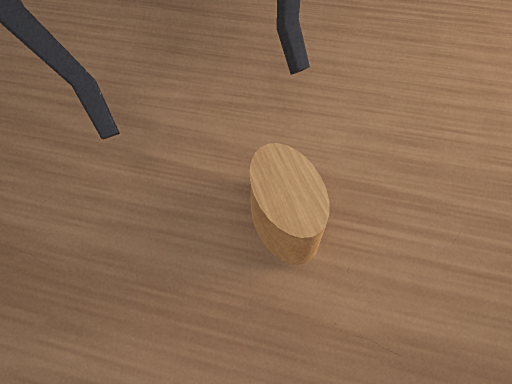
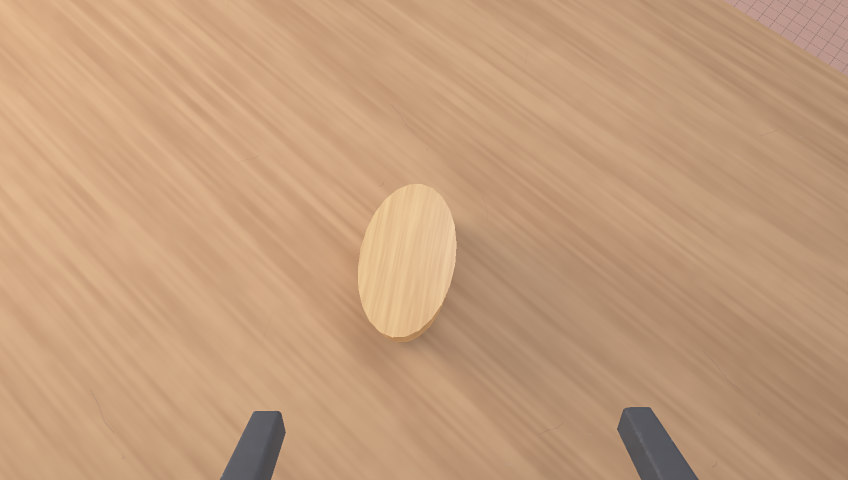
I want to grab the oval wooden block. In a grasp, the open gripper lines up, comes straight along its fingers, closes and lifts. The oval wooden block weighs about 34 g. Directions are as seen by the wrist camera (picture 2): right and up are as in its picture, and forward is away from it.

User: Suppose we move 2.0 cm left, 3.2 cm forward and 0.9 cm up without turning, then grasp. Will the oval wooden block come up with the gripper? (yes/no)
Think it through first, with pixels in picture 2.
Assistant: Open fingertips: (259, 361) and (529, 359)
Their height above the table: 2.3 cm
Way in: clear.
Between the pads: nothing. They close 0.6 cm short of it.
Answer: no

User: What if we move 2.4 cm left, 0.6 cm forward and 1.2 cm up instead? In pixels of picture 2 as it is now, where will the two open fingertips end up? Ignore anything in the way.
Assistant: (215, 375) and (537, 372)

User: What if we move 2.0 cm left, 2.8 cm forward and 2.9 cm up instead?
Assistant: (253, 312) and (530, 310)
